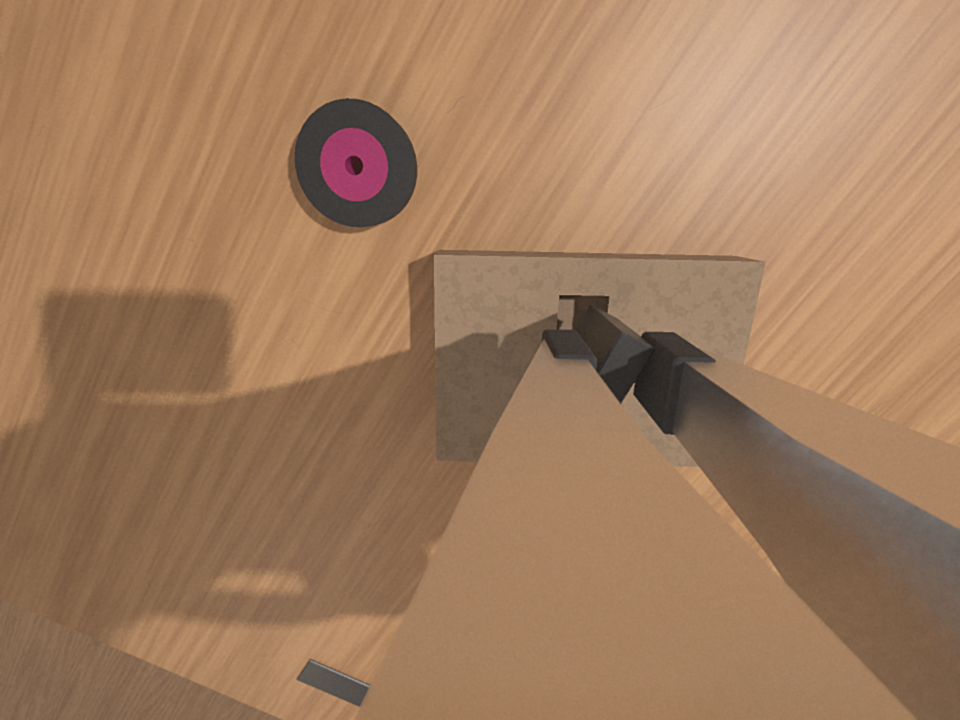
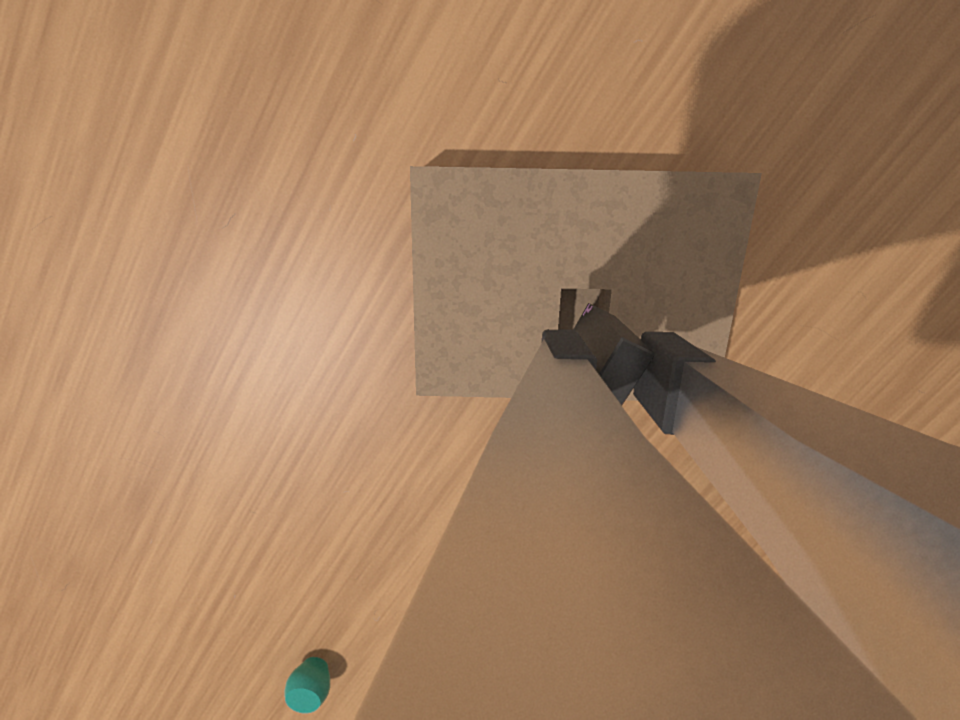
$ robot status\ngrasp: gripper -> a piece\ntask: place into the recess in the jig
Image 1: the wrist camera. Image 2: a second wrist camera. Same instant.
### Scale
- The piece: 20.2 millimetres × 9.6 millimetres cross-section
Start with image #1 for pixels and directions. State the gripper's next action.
Roll the piece 25° counterclockwise, as seen from its rear end. Then guide it straight in.

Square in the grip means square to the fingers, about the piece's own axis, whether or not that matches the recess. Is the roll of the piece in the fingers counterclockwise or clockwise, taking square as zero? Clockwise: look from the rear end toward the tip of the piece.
Clockwise
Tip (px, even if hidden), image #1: [587, 339]
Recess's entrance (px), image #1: [580, 335]
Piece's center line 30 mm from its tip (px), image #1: [611, 368]
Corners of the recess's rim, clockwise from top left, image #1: [559, 294], [609, 295], [600, 373], [553, 372]
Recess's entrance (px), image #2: [582, 329]
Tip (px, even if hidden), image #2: [584, 336]
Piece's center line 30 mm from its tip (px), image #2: [610, 372]
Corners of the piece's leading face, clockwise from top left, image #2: [588, 304], [612, 316], [581, 367], [558, 356]
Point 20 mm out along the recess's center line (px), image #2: [596, 347]
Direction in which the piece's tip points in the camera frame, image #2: [0.00, -0.35, 0.94]
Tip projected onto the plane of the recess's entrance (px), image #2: [580, 331]
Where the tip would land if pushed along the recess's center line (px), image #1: [582, 333]
